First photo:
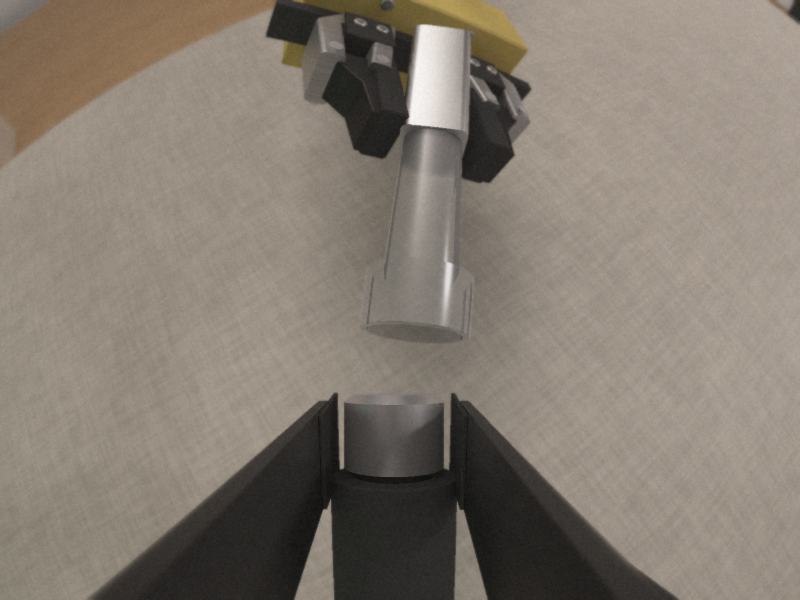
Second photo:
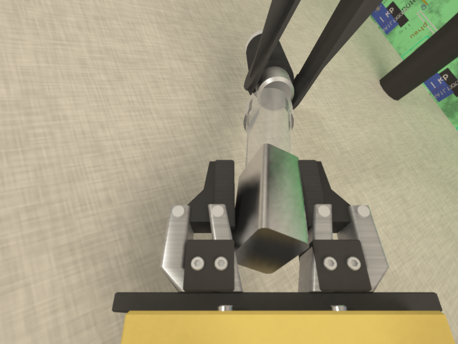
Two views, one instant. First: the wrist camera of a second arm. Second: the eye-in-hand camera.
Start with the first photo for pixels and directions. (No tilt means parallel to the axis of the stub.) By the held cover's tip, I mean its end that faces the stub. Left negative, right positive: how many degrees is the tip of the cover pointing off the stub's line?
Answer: -6°
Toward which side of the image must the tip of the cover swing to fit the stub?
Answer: Right
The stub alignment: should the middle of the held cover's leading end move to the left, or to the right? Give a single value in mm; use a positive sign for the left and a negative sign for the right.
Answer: 5
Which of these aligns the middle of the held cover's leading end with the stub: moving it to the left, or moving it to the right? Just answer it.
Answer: left
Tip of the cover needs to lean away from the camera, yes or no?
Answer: Yes
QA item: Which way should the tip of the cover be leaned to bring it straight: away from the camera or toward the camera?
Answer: The tip should be leaned 4° away from the camera.
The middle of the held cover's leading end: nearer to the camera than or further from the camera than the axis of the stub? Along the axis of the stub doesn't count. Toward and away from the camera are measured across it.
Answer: further
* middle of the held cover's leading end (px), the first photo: [414, 334]
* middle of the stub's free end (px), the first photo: [393, 394]
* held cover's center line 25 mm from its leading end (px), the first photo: [422, 243]
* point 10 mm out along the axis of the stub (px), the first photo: [393, 353]
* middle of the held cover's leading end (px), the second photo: [268, 109]
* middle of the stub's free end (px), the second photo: [275, 96]
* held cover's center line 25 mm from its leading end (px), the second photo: [268, 133]
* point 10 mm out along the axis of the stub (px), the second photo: [278, 103]
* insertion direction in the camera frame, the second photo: [0.00, -0.68, 0.73]
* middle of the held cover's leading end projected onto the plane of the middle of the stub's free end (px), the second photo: [266, 97]
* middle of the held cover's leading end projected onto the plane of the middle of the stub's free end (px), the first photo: [414, 393]
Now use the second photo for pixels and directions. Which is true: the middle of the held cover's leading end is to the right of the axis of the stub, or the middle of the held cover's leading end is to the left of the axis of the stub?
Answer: left
